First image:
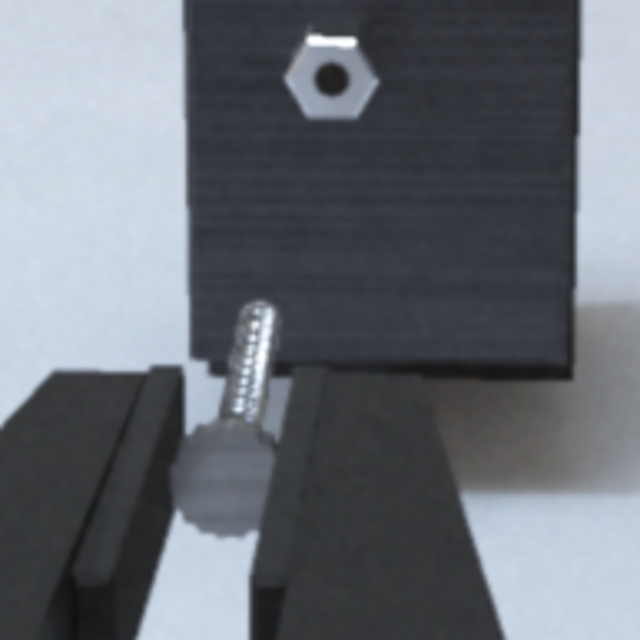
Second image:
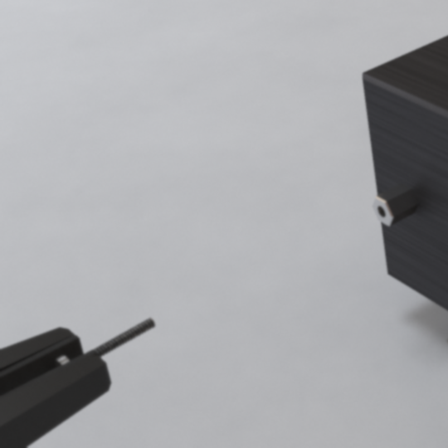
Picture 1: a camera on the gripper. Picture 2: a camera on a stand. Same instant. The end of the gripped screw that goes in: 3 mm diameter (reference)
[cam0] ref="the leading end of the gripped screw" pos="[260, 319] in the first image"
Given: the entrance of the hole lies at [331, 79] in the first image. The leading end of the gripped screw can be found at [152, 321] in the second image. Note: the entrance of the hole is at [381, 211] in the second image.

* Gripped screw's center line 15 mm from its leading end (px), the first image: [242, 408]
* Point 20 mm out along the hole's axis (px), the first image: [317, 133]
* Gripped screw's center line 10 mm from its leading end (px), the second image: [119, 340]
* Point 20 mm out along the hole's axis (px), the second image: [326, 240]
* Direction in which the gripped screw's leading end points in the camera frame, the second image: [0.74, -0.40, 0.54]
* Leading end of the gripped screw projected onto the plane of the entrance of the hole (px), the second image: [380, 205]
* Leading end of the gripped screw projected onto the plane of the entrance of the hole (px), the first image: [330, 59]
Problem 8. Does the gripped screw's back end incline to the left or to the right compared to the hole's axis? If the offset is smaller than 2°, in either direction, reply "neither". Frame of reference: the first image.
neither
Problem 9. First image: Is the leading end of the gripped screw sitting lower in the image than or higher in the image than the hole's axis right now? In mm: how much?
2.1 mm higher
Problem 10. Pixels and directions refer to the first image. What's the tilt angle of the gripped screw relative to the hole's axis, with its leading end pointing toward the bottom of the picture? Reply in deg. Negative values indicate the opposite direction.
-2
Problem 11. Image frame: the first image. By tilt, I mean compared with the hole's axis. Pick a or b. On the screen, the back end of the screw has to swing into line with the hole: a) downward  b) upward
b
